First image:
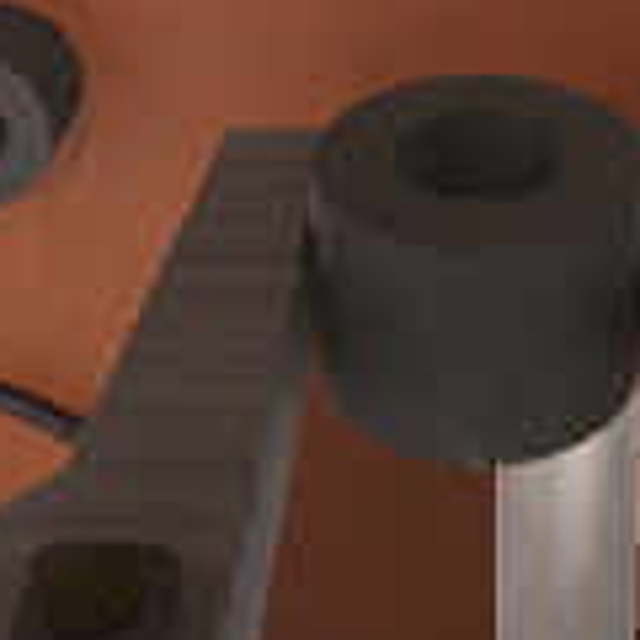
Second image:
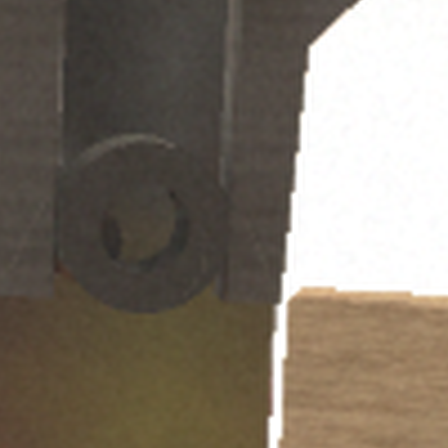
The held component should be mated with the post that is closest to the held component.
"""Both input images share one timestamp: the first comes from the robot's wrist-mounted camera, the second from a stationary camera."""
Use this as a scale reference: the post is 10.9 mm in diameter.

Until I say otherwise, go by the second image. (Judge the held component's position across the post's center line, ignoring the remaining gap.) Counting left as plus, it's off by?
-7 mm

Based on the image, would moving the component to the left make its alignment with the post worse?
No

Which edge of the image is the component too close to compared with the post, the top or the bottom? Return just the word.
top
